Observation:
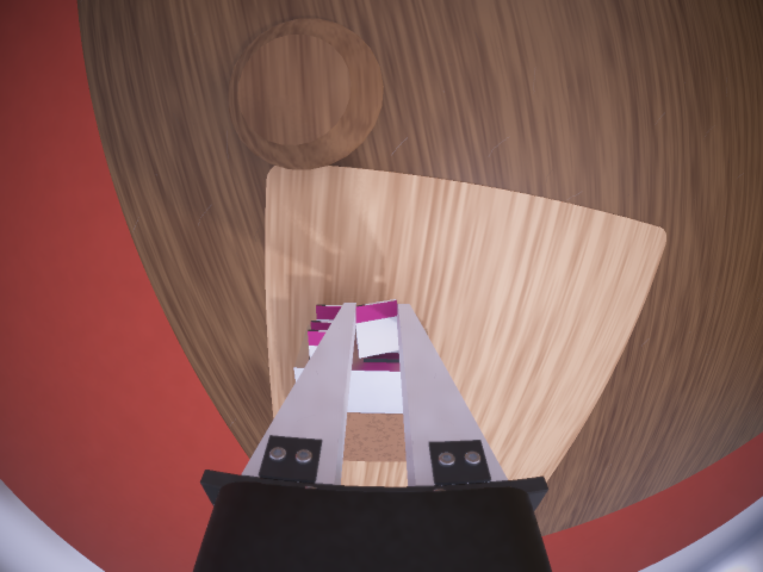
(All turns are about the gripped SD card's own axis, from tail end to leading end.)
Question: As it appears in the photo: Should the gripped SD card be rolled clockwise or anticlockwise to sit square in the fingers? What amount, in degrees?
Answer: clockwise, 16 degrees
